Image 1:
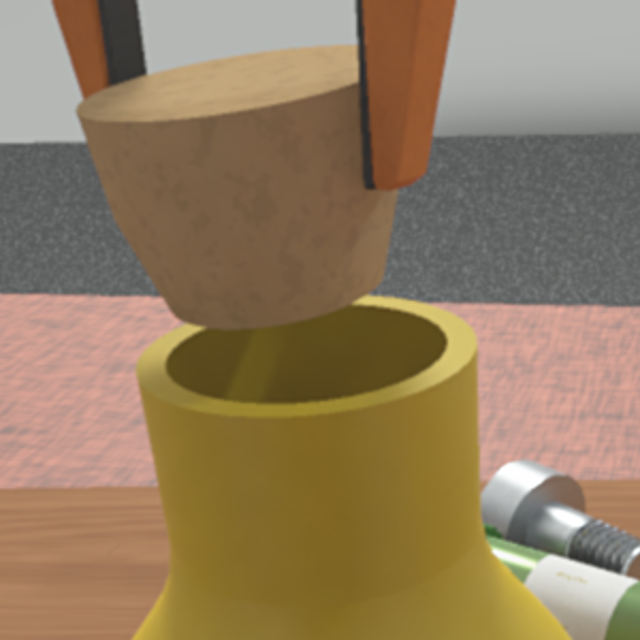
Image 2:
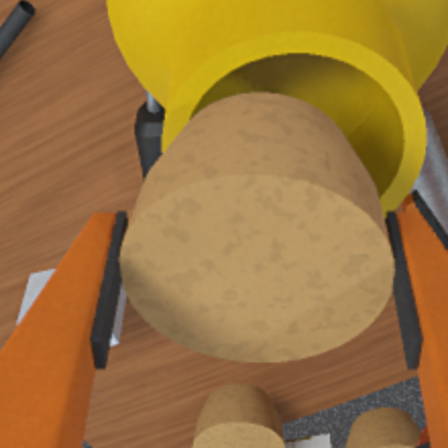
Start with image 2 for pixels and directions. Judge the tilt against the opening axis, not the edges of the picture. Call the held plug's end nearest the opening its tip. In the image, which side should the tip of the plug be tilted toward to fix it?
Left
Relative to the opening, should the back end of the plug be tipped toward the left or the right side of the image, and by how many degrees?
Toward the right side, 2 degrees
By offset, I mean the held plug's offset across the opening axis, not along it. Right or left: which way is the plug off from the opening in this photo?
It's off to the left.
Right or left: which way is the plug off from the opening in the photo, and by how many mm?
Left, 5.1 mm
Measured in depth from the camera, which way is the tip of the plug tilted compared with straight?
Toward the camera
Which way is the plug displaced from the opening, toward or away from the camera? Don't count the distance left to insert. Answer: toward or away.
toward
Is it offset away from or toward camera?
Toward
